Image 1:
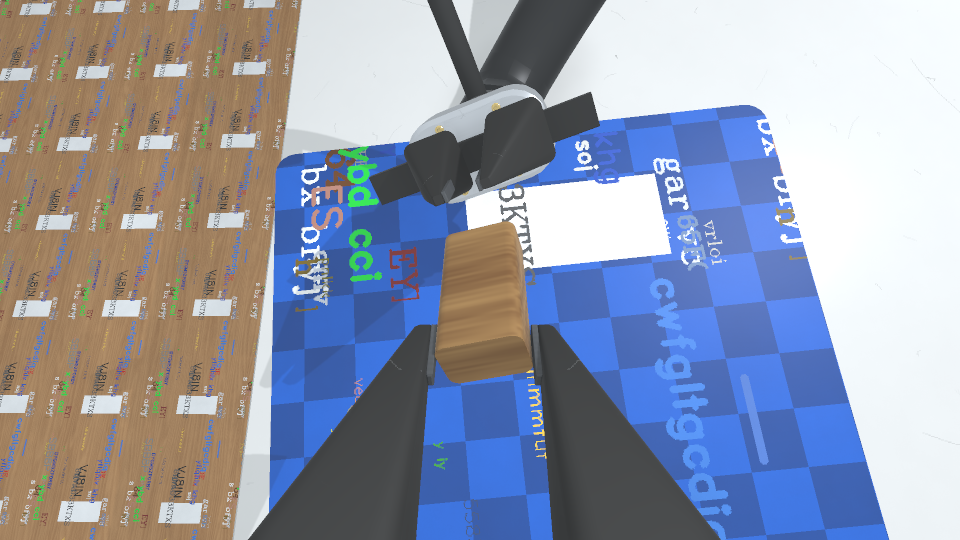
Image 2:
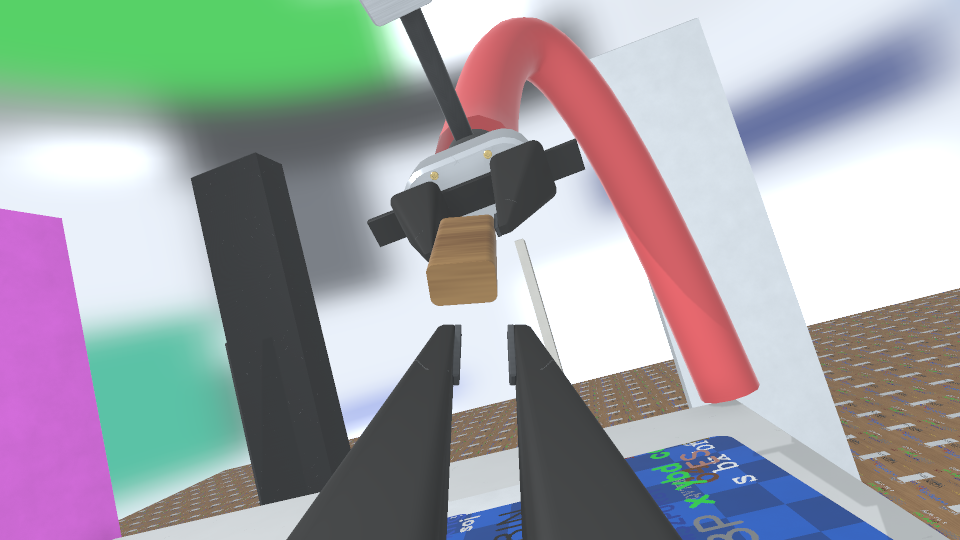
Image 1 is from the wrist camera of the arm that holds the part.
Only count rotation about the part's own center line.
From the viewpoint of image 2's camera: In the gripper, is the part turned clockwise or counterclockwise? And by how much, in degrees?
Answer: clockwise, 17 deg
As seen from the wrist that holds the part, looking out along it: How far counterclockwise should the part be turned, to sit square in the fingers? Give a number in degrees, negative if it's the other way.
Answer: -17
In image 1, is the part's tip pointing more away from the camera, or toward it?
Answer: away
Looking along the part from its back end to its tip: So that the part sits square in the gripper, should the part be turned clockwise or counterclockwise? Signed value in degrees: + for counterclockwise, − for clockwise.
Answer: -17
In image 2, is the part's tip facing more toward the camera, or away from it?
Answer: toward
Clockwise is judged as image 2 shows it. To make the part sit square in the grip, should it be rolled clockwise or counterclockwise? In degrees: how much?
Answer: counterclockwise, 17 deg
